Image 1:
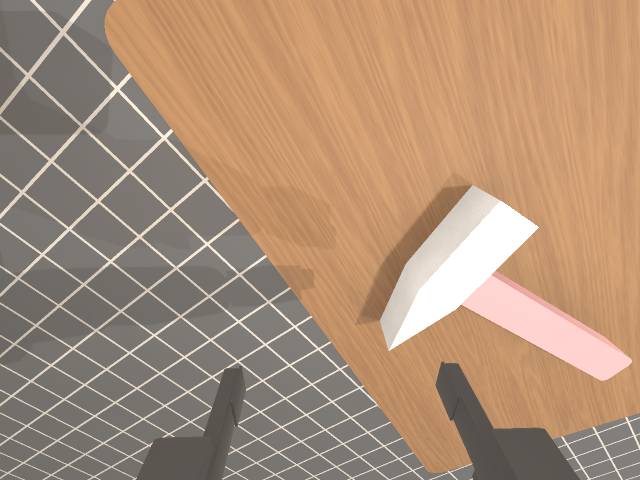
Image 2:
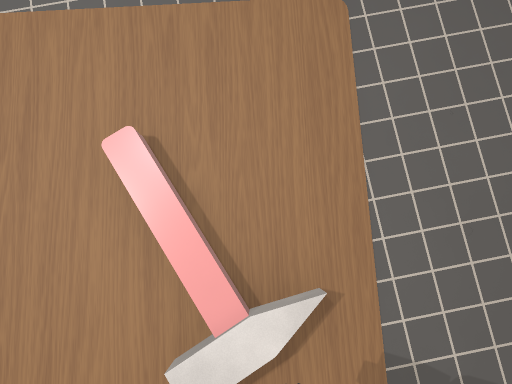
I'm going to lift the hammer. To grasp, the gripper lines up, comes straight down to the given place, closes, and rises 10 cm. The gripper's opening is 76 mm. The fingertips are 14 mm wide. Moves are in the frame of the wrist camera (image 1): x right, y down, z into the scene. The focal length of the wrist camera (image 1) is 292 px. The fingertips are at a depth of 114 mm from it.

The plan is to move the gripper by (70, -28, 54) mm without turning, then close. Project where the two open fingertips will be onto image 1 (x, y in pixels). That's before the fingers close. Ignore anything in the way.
(391, 284) and (521, 281)

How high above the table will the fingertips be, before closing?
21 mm

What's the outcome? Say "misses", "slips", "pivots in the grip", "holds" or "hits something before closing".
holds

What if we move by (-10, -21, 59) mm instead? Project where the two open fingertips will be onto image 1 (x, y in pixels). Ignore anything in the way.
(253, 295) and (381, 293)

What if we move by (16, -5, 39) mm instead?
(293, 333) and (438, 330)

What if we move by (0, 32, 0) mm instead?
(244, 459) and (438, 453)

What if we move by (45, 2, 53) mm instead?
(346, 336) and (478, 334)
